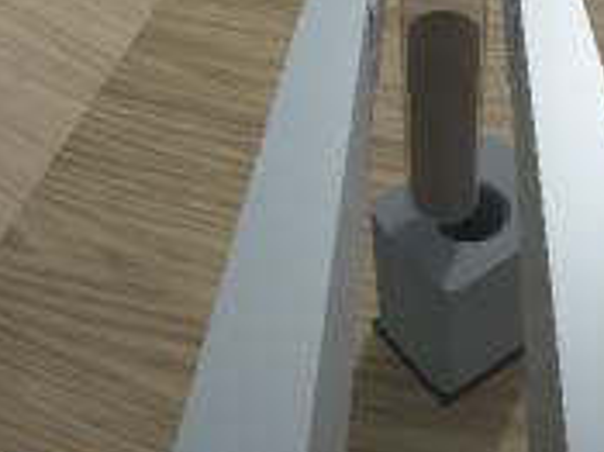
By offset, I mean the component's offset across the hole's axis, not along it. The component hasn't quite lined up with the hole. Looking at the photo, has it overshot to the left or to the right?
It has overshot to the left.
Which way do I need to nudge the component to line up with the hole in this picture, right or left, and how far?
Right, 7.4 mm
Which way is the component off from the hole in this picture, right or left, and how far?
Left, 7.4 mm
